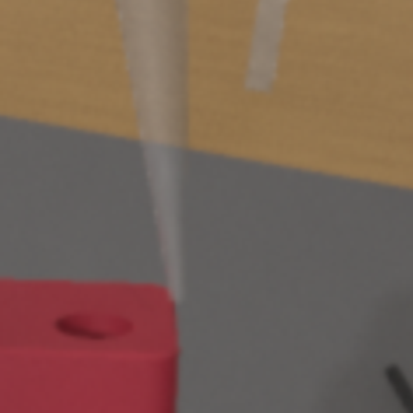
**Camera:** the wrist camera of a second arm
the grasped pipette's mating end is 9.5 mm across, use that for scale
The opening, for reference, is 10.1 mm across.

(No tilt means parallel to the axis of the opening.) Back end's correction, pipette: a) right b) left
a
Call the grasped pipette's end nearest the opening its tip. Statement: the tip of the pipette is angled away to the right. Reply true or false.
true
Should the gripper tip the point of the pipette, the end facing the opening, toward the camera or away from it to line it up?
Toward the camera
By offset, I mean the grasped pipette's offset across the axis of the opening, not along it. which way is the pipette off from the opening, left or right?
right
